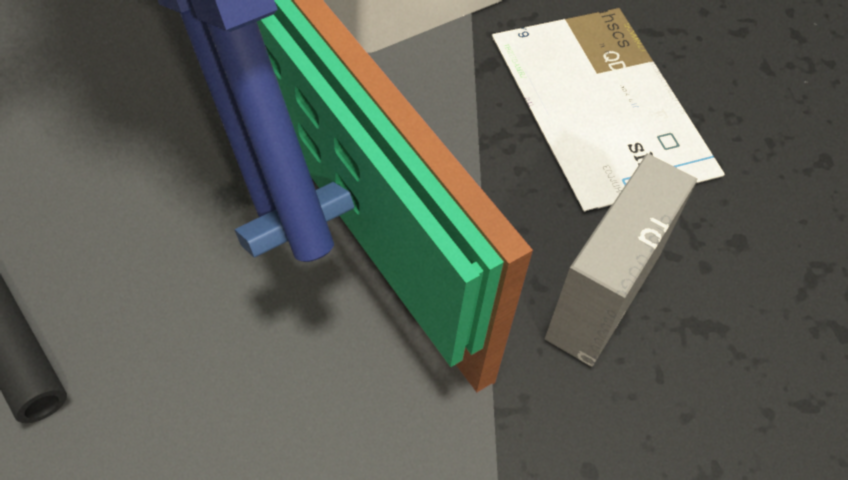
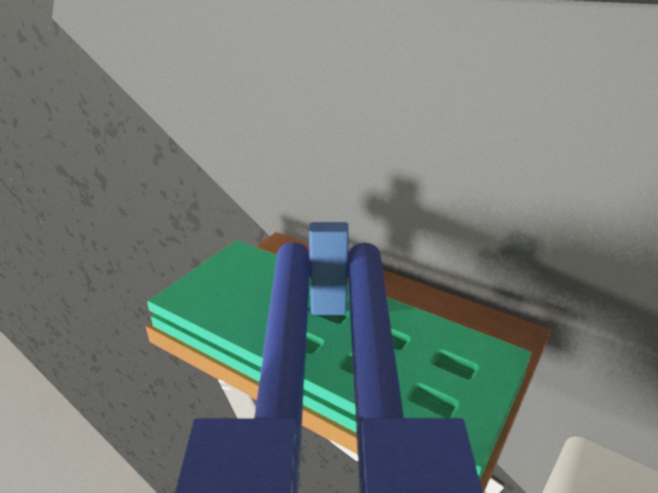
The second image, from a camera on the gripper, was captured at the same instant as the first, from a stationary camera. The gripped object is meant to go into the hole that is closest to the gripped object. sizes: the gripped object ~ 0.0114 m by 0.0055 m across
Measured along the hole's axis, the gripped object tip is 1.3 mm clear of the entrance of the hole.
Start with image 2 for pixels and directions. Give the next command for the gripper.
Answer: Roll the gripped object 33° clockwise, as seen from its tail end. Then slide it straight in.

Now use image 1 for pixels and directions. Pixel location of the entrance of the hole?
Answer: (347, 193)

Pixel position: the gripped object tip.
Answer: (343, 195)

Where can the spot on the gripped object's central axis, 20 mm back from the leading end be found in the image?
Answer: (279, 226)

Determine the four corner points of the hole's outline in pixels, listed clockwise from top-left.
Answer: (336, 172), (358, 201), (358, 214), (336, 185)

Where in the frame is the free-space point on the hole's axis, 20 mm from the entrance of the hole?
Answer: (284, 224)

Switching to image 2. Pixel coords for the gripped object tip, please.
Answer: (329, 308)

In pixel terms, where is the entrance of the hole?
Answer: (328, 311)

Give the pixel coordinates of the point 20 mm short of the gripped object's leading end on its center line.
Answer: (329, 257)

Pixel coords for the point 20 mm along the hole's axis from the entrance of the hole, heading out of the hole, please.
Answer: (328, 260)

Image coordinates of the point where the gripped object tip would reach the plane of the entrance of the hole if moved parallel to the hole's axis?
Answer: (329, 311)

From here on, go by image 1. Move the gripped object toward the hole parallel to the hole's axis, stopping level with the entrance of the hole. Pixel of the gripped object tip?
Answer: (347, 193)

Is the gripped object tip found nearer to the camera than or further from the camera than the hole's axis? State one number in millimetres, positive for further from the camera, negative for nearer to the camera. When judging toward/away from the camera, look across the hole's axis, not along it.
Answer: 0.0
